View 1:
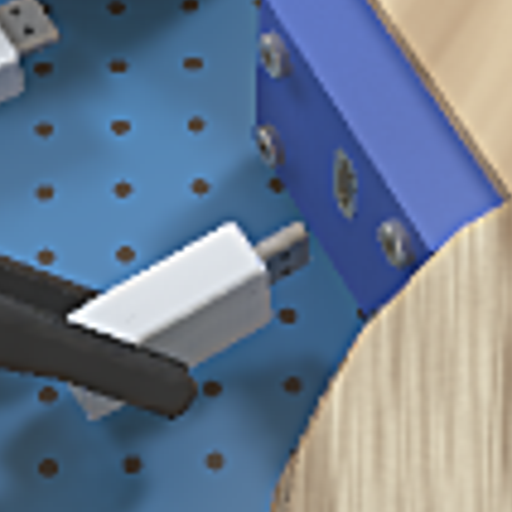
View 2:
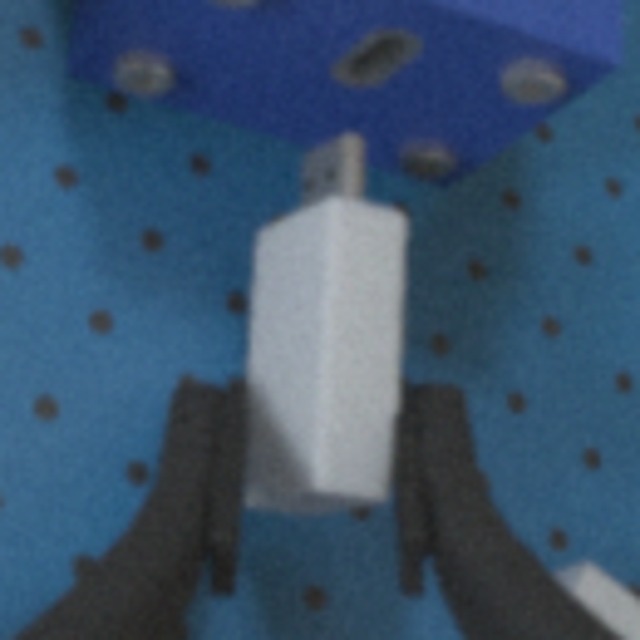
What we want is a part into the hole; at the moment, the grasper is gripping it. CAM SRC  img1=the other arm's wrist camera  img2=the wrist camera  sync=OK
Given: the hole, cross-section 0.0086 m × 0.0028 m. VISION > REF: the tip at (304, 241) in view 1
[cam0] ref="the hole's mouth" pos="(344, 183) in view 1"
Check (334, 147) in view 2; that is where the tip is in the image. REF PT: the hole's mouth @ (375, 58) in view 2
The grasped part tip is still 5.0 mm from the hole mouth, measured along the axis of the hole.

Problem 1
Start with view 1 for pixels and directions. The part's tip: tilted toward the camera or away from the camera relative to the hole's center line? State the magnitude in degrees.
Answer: toward, 4°

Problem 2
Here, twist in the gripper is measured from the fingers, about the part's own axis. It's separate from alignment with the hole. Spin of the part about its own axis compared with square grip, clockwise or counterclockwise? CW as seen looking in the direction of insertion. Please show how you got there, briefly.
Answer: Across its tip, its midline runs from (299, 233) to (310, 249)
Square in the fingers, that would run from (300, 237) to (309, 246)
So it's rolled about 30° clockwise
=> clockwise

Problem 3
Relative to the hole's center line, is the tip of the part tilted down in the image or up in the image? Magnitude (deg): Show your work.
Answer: Tip at (304, 241)
20 mm back along its center line: (157, 326)
If it were straight, that would be at (149, 306)
The difference has a component of 21.8 px down in the image
At about 8.74 px/mm, that's 21.8 / 8.74 = 2.5 mm
Its rear end leans asin(2.5 / 20) = 7° that way, so its tip points up in the image
=> up, 7°

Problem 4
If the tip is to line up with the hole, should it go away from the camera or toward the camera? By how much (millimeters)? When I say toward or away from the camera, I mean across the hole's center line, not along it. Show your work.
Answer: View 1: tip at (304, 241), hole at (344, 183)
View 2: tip at (334, 147), hole at (375, 58)
Let g be the gap along the axis, d the offset away from view 1's camera, and s the offset downward in view 1
s ≈ 4.4 mm
In view 1 it looks 6.8 mm out along the axis: 0.95 g + 0.31 d = 6.8
In view 2 it looks -3.2 mm across the axis (right is positive): -0.85 d + 0.53 s = -3.2
Solving: g = 5.0 mm, d = 6.5 mm
=> toward, 6.5 mm

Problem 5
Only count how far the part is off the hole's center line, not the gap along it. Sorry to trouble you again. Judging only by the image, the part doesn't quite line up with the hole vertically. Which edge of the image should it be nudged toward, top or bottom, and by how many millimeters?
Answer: Top, 4.4 mm
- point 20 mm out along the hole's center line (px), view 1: (187, 248)
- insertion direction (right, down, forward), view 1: [0.89, -0.38, 0.25]
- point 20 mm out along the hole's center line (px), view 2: (363, 270)
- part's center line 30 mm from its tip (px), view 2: (316, 484)
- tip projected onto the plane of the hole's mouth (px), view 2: (337, 97)
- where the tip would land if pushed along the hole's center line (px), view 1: (343, 225)

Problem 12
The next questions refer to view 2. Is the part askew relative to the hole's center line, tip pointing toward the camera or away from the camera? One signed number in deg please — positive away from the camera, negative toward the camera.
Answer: -8

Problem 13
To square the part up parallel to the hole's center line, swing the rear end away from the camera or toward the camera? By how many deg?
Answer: toward, 8°
